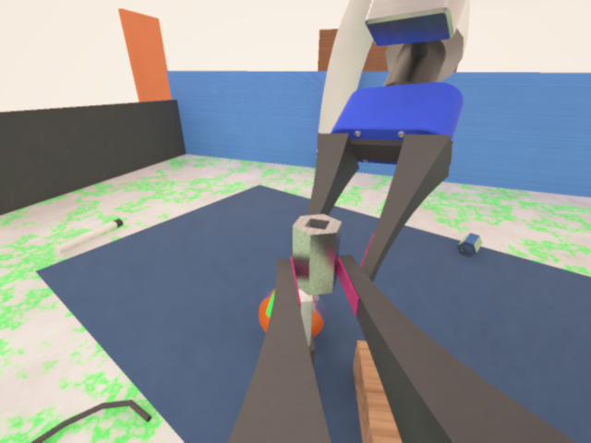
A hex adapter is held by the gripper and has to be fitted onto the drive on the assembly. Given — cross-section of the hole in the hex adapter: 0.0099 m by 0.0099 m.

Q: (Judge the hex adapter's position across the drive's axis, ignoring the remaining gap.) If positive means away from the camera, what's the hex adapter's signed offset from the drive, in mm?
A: -1.4 mm
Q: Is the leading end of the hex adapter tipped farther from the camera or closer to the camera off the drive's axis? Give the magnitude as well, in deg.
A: Closer, 2 deg
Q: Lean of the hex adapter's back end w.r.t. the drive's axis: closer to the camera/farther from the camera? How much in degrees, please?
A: Farther, 2 deg
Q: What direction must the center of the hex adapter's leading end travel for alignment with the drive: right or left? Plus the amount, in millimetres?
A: Left, 6.2 mm
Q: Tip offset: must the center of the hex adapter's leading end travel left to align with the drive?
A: Yes
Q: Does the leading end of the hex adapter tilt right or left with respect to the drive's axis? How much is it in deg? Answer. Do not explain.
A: Right, 1 deg
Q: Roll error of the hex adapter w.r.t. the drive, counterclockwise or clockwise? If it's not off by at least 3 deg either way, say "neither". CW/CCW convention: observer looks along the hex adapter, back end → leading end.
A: Clockwise
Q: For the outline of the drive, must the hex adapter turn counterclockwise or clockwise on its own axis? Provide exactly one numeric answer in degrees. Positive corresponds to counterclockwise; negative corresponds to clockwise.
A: 26
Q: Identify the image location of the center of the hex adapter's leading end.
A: (315, 281)
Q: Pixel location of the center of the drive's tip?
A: (302, 295)
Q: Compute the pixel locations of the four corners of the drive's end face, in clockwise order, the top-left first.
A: (293, 289), (310, 288), (313, 300), (295, 302)
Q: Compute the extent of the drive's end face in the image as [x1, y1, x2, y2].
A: [293, 288, 313, 302]
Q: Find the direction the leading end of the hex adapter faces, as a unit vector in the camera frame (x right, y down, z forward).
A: [0.00, 0.91, 0.42]
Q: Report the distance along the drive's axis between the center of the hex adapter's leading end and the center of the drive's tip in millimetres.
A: 10.8 mm
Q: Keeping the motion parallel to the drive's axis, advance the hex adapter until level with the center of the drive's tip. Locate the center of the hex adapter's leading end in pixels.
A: (314, 297)
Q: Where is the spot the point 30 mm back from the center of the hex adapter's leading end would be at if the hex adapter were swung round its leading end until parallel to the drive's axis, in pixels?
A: (318, 230)
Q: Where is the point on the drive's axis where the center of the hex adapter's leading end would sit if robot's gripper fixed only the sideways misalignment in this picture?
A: (303, 279)
